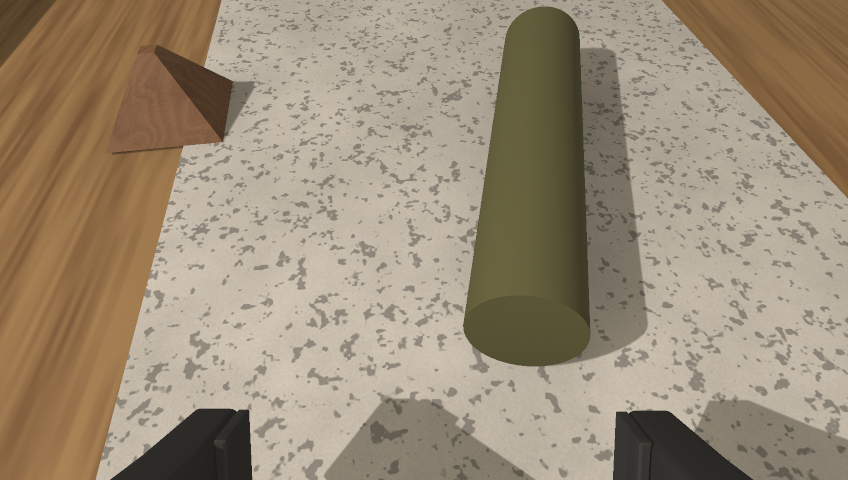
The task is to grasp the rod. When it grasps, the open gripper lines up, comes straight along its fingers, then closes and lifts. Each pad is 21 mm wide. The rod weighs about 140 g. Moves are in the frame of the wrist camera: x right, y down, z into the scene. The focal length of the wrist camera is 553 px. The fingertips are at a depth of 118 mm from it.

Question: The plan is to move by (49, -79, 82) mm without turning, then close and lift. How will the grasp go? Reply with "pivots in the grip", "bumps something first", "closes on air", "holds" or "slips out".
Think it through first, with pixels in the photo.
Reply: Open fingertips: (456, 150) and (669, 149)
Their height above the table: 23 mm
Way in: clear.
The fingers overlap it by 31 mm from their tips.
Width at the pads: 35 mm
Once gripped, the pads press on it about 10° from head-on.
Weight: about 140 g
Center of mass: (535, 150)
The pads can hold that.
Answer: holds

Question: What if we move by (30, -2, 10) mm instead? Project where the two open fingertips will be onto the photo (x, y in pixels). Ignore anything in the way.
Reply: (396, 428) and (729, 430)

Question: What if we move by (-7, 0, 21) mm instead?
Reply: (247, 422) and (554, 424)

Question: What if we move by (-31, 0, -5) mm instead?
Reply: (95, 463) and (470, 466)

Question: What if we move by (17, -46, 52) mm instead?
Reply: (361, 240) and (611, 240)

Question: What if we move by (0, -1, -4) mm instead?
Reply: (245, 459) and (620, 462)

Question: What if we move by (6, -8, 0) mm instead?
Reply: (281, 417) and (642, 419)
